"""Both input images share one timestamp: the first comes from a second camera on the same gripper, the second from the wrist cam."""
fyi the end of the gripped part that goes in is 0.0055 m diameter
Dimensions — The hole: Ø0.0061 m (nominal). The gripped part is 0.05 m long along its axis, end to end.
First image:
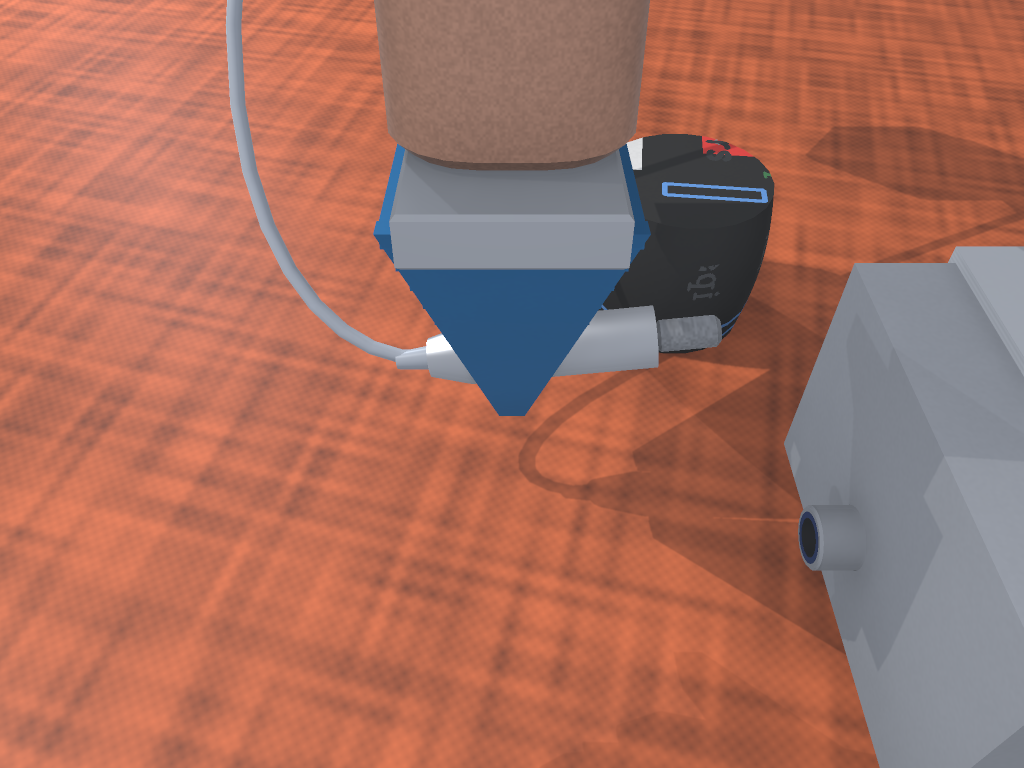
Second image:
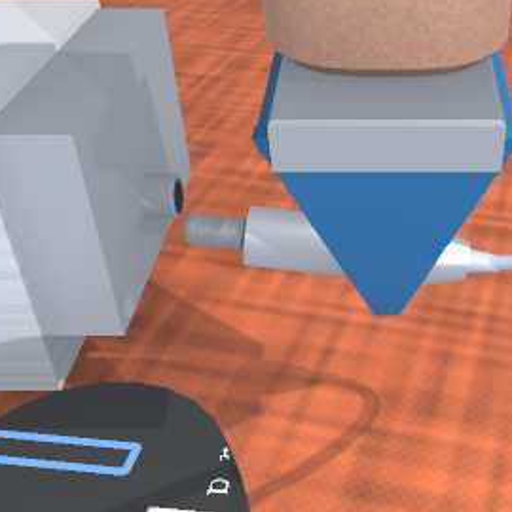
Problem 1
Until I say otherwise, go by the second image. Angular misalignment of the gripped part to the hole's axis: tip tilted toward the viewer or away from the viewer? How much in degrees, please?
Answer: toward, 4°
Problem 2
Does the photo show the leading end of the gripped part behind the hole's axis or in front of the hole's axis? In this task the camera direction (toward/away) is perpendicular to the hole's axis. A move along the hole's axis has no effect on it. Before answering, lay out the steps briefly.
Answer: The second image: tip at [185, 228], hole at [178, 196]
The first image: tip at [719, 330], hole at [808, 537]
Let g be the gap along the axis, d the offset away from the second image's camera, and s the offset downward in the second image
s ≈ 6.1 mm
In the second image it looks 1.0 mm out along the axis: 0.97 g + 0.26 d = 1.0
In the first image it looks -34.8 mm across the axis (down is positive): 1.0 d + 0.02 s = -34.8
Solving: g = 10.4 mm, d = -34.9 mm
=> in front
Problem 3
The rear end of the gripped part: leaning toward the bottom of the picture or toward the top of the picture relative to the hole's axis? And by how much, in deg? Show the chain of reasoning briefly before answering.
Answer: Tip at [185, 228]
50 mm back along its center line: [464, 260]
If it were straight, that would be at [468, 228]
The difference has a component of 32.9 px toward the bottom of the picture
At about 5.59 px/mm, that's 32.9 / 5.59 = 5.9 mm
Its rear end leans asin(5.9 / 50) = 7° that way, so its tip points toward the top of the picture
=> down, 7°
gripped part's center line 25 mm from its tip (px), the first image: [573, 344]
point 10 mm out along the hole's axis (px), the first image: [744, 537]
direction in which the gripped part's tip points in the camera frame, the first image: [0.99, -0.09, -0.10]
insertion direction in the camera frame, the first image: [1.00, 0.00, 0.00]
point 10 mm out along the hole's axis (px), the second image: [224, 196]
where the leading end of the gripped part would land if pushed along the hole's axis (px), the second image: [127, 228]
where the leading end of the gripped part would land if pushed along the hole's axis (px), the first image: [780, 330]
